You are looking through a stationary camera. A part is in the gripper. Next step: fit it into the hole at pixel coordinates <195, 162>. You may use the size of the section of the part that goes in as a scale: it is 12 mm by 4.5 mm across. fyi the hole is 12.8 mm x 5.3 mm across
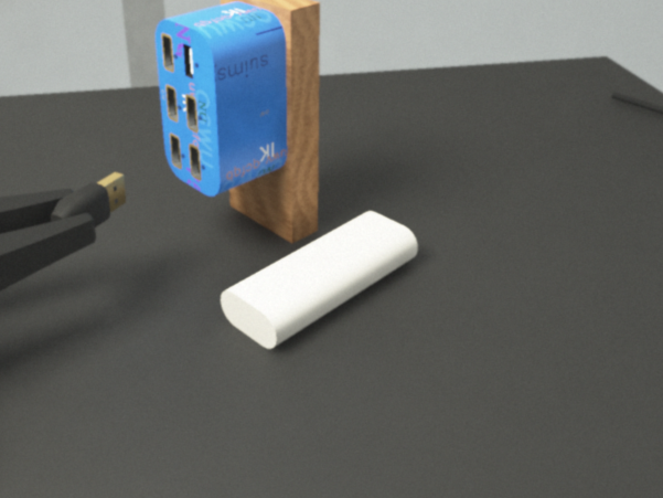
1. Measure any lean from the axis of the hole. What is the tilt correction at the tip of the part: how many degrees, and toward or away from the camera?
18° toward the camera
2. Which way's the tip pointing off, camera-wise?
Away from the camera.
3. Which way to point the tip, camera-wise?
Toward the camera.
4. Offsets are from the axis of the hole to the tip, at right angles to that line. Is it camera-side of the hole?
No.
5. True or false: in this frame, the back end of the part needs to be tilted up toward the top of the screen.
True
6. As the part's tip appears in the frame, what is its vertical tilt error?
Tip tilted up
